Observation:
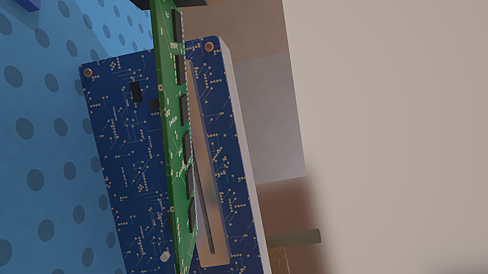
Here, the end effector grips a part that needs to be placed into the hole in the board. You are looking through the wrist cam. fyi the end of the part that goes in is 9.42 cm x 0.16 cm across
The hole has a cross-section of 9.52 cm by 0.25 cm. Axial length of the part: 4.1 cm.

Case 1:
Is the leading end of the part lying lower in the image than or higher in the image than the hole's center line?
higher
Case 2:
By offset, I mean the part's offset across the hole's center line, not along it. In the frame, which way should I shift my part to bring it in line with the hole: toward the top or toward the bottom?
bottom
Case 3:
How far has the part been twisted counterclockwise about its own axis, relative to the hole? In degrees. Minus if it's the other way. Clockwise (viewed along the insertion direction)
-9
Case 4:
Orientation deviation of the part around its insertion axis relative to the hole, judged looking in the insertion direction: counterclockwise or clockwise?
clockwise
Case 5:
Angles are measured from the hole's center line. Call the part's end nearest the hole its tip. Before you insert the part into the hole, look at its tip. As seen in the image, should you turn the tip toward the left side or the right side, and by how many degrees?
The right side, 6 degrees
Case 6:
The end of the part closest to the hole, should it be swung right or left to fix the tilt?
It should be swung right.
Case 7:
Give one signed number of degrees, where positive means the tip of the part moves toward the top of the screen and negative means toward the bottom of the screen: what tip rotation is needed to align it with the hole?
-9
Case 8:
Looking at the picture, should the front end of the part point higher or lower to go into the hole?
lower
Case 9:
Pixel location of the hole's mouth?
[195, 167]
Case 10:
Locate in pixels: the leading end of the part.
[188, 129]
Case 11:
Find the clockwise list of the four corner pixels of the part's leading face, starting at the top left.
[178, 15], [182, 15], [197, 224], [194, 224]
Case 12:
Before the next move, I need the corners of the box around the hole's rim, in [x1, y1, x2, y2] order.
[174, 78, 214, 251]
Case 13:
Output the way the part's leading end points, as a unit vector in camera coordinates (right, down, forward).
[-0.01, -0.26, 0.97]
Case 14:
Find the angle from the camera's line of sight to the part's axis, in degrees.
16°
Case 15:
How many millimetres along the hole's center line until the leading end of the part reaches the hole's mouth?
27.5 mm
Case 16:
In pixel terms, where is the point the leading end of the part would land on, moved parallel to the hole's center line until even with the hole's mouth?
[202, 124]
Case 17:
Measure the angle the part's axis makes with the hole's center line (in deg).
10°
